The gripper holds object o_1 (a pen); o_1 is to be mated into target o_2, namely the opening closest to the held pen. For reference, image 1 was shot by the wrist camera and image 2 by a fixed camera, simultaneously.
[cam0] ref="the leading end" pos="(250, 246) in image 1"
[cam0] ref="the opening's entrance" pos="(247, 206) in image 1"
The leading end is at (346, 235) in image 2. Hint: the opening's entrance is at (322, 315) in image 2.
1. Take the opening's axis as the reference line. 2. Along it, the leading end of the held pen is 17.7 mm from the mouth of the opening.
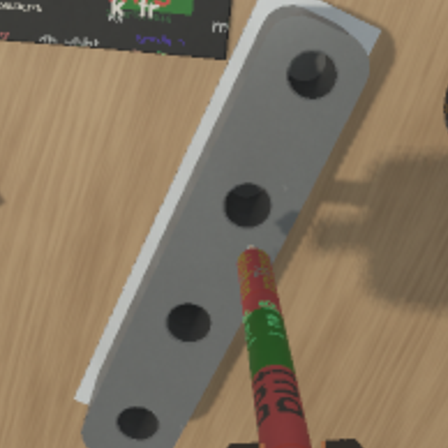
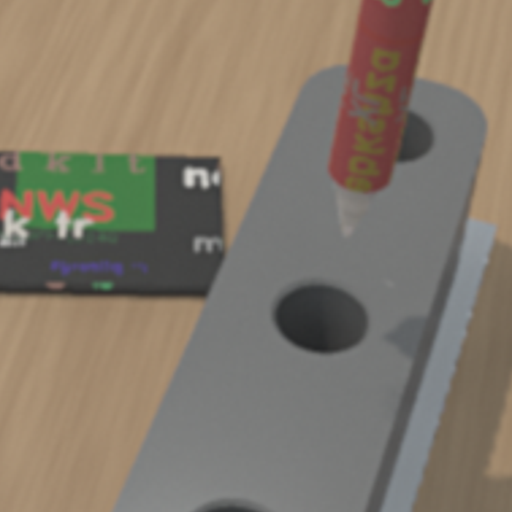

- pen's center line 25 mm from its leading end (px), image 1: (258, 292)
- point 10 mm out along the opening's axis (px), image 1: (248, 220)
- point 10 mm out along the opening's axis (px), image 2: (330, 260)
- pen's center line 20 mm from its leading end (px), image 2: (374, 106)
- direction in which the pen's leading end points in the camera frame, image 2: [-0.13, 0.71, 0.69]
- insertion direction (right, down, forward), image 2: [-0.09, 0.71, 0.70]
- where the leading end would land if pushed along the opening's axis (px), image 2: (330, 335)
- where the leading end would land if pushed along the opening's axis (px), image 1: (249, 219)

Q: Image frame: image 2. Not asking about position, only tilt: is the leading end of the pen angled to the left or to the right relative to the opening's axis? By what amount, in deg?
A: left, 2°

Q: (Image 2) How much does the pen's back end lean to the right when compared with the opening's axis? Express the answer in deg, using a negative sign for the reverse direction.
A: 2

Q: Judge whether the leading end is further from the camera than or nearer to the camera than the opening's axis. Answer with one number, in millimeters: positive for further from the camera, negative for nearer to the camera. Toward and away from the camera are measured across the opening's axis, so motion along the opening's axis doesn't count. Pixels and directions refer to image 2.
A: -3

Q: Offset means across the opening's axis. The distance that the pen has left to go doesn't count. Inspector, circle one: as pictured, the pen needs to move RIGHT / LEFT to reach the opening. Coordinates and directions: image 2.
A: Left

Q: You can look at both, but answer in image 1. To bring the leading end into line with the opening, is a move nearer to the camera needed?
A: yes

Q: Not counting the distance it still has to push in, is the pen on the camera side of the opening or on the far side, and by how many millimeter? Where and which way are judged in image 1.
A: On the far side, 3 mm.
